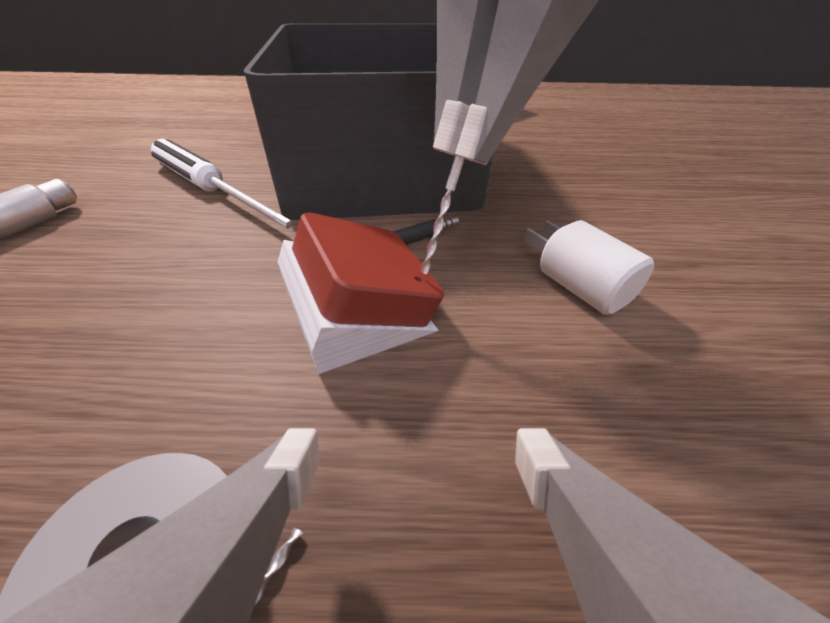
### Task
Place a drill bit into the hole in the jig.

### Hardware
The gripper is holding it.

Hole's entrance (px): (418, 279)
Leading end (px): (423, 272)
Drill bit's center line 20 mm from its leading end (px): (439, 221)
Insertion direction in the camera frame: [-0.41, 0.77, 0.48]
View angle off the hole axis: 66°
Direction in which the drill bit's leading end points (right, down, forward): [-0.28, 0.88, 0.38]
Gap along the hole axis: 0.002 m
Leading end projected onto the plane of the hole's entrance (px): (421, 277)
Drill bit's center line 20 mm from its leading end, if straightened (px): (447, 226)

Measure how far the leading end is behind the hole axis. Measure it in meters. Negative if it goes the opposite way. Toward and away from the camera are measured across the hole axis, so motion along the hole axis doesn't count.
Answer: 0.003

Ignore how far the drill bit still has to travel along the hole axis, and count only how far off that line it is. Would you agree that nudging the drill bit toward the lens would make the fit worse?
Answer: No

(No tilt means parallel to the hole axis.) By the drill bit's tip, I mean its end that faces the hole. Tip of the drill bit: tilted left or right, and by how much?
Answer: Right by 9°

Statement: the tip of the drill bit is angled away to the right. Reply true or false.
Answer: true

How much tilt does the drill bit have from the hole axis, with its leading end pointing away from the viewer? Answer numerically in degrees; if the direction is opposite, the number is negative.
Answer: -7

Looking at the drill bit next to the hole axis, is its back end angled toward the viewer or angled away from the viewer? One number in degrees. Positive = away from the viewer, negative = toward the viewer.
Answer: 7
